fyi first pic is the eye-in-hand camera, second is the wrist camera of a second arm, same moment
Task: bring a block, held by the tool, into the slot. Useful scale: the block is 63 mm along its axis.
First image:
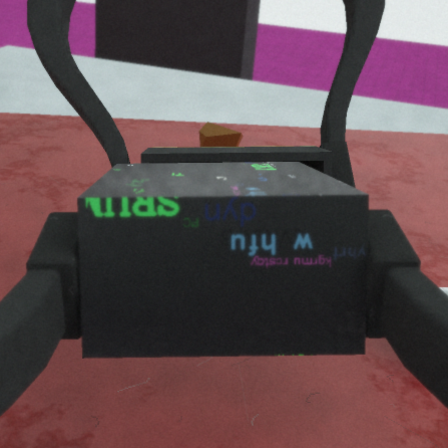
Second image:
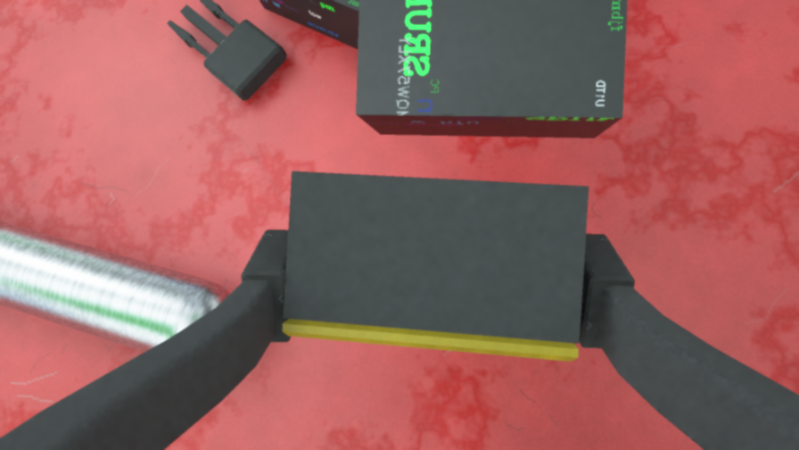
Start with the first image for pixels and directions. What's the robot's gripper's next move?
Shift the block 7.5 mm right and 1.0 mm toward the bottom of the picture. Then guide it straight in.
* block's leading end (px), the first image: (208, 213)
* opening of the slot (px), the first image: (236, 211)
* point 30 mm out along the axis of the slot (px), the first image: (244, 232)
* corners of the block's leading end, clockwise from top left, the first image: (117, 163), (298, 161), (297, 262), (119, 265)
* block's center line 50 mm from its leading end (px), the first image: (219, 259)
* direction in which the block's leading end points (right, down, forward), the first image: [-0.01, -0.13, 0.99]
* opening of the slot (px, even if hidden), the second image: (441, 183)
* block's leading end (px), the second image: (485, 127)
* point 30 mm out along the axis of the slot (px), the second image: (451, 23)
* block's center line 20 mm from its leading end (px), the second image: (489, 18)
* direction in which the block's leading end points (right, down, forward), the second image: [-0.04, 1.00, 0.01]
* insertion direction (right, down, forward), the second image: [-0.06, 1.00, 0.02]
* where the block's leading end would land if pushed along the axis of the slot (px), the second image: (481, 185)
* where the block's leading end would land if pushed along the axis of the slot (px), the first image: (207, 207)
